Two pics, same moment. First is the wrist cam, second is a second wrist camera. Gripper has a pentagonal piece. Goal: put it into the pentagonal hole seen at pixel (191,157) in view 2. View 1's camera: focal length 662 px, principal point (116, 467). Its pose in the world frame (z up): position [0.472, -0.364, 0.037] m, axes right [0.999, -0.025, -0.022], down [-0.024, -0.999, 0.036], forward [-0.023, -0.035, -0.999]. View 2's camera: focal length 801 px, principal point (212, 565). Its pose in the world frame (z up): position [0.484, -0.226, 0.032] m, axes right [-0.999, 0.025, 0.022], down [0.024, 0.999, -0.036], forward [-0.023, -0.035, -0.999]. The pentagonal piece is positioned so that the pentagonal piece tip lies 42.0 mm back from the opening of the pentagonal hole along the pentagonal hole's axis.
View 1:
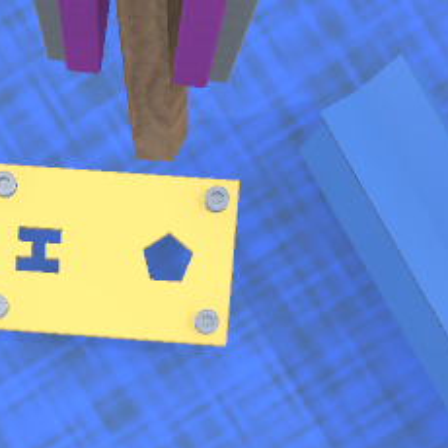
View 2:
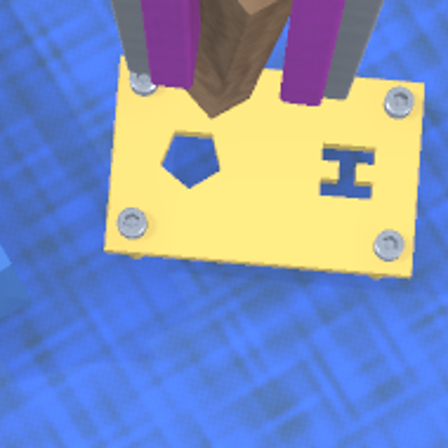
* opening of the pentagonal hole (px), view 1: (167, 259)
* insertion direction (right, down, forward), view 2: [-0.02, 0.04, 1.00]
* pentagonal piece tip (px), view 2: (216, 79)
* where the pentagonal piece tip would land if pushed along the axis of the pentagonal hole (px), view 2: (211, 208)
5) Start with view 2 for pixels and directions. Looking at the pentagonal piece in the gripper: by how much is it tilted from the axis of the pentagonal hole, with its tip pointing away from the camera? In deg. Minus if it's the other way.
16.6
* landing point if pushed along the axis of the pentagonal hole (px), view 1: (151, 215)
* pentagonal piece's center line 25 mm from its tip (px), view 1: (150, 20)
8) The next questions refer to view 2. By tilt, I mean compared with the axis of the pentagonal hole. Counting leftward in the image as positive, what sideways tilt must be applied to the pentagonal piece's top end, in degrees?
5.2°
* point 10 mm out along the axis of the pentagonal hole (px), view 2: (191, 129)
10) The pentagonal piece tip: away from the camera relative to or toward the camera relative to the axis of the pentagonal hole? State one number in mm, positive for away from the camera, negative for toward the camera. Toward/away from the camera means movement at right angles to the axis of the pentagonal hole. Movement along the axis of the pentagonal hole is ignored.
-10.7
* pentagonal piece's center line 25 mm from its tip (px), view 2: (238, 13)
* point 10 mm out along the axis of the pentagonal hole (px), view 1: (169, 247)
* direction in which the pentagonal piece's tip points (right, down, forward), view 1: [0.11, 0.25, 0.96]
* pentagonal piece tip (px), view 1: (157, 139)
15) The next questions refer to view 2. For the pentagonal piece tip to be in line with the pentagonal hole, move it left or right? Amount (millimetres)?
left, 4.3 mm
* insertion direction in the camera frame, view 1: [0.02, -0.04, 1.00]
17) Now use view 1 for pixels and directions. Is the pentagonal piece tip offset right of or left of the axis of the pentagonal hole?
left
